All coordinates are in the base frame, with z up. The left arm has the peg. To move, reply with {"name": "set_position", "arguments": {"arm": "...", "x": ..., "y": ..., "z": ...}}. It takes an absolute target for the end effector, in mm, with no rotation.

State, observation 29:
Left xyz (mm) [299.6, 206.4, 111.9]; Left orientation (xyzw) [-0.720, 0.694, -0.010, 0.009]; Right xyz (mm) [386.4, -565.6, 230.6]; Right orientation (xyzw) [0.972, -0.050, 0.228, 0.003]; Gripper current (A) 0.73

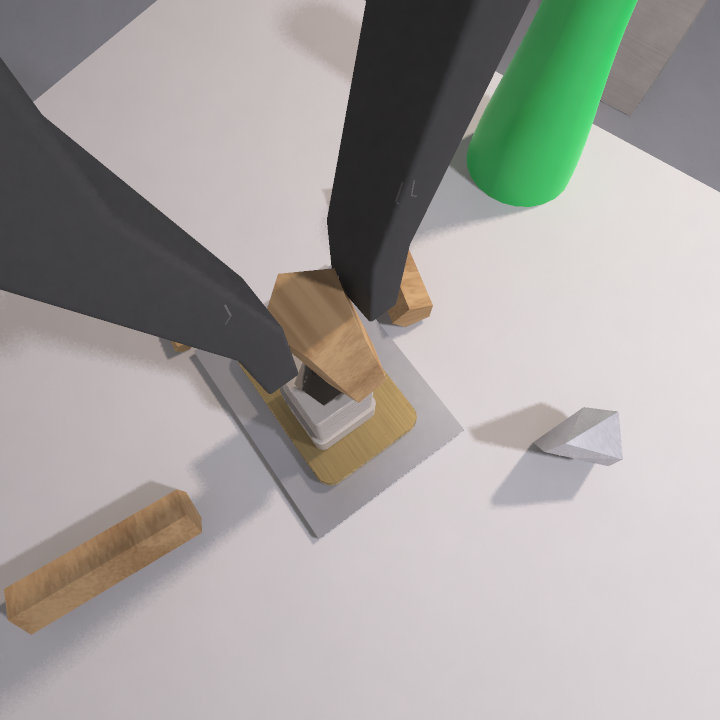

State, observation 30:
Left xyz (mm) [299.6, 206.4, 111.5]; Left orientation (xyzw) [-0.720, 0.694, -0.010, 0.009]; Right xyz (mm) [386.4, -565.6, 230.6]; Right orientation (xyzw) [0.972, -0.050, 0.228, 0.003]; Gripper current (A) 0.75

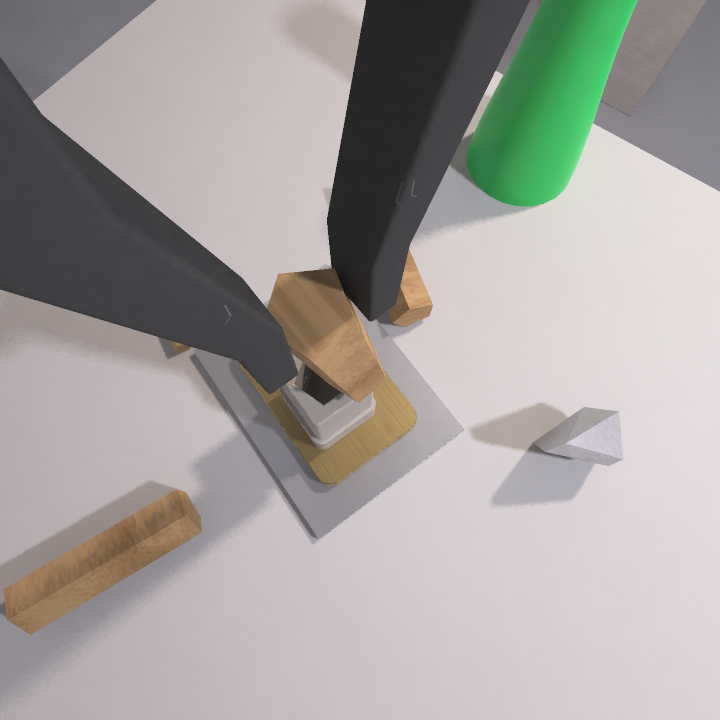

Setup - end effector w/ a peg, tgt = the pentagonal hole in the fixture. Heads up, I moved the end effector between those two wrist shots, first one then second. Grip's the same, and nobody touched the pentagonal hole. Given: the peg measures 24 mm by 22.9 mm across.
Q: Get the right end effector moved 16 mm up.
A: {"name": "set_position", "arguments": {"arm": "right", "x": 386.4, "y": -565.6, "z": 246.6}}
